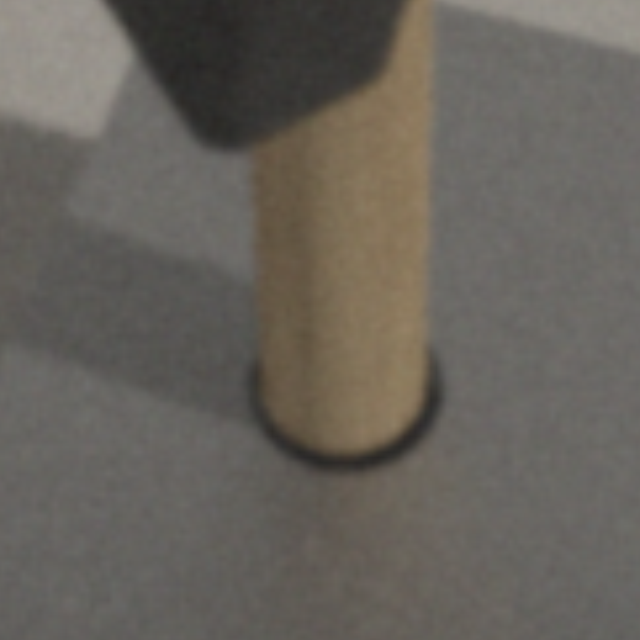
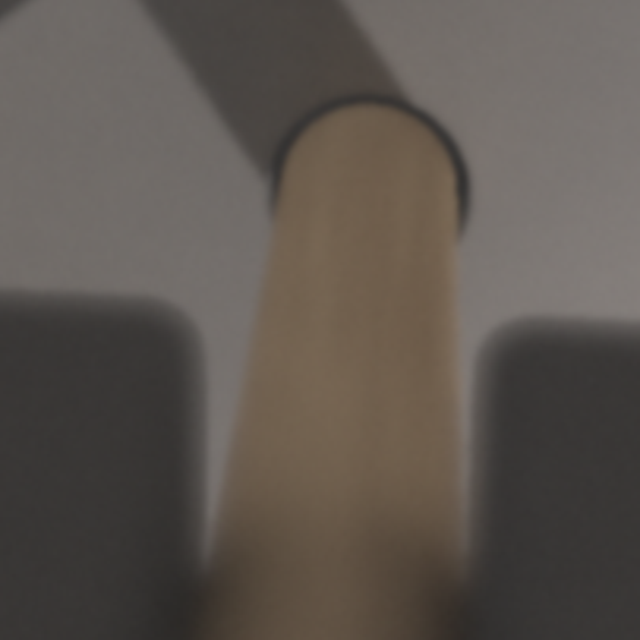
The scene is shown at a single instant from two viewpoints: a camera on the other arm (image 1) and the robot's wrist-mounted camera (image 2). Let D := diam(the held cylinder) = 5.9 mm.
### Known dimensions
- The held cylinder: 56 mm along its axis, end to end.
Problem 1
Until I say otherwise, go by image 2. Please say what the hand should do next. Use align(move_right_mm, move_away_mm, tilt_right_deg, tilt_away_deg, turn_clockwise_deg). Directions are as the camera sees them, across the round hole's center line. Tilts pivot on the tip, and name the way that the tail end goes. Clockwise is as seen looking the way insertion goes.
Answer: align(0.0, 0.2, 0, 0, 0)
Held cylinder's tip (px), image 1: [343, 382]
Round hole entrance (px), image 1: [346, 388]
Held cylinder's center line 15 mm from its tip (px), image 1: [339, 142]
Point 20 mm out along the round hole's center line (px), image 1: [341, 58]
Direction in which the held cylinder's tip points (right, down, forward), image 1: [0.01, 0.49, 0.87]
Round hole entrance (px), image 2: [368, 193]
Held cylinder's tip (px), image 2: [368, 188]
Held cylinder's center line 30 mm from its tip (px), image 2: [336, 569]
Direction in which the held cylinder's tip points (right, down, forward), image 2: [0.10, -0.14, 0.98]
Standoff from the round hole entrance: 0.0 cm
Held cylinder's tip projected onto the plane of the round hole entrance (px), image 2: [368, 187]
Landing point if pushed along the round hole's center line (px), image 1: [343, 384]
